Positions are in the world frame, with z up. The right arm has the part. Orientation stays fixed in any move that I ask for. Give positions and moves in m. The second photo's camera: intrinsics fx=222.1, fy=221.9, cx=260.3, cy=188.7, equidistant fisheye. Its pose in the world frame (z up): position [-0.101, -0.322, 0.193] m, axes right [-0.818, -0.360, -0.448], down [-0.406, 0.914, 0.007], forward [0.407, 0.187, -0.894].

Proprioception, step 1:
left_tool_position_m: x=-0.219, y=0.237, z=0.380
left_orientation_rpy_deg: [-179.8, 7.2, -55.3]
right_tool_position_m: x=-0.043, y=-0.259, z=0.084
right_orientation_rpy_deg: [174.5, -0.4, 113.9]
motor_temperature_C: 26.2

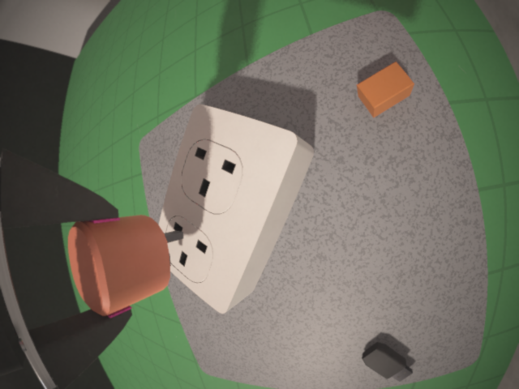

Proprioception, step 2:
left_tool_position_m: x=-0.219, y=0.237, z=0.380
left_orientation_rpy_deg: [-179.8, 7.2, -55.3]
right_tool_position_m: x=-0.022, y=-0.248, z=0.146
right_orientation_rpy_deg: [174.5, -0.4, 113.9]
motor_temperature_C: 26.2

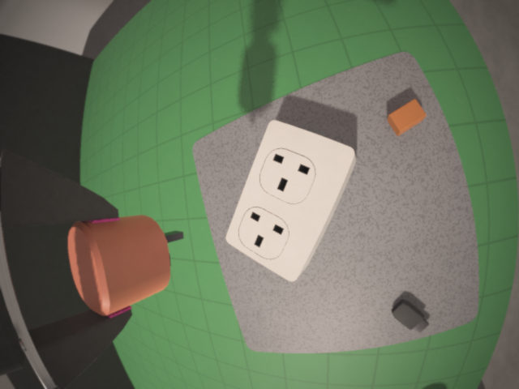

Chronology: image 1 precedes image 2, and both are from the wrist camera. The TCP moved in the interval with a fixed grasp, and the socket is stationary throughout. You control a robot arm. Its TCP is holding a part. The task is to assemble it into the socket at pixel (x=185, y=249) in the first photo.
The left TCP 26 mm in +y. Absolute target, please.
x=-0.219, y=0.263, z=0.380

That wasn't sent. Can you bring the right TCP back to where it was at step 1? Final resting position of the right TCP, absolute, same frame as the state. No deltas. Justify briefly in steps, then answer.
Now at x=-0.022, y=-0.248, z=0.146
Move by x=-0.021, y=-0.011, z=-0.062
x: -0.022 - 0.021 = -0.043
y: -0.248 - 0.011 = -0.259
z: 0.146 - 0.062 = 0.084
=> x=-0.043, y=-0.259, z=0.084
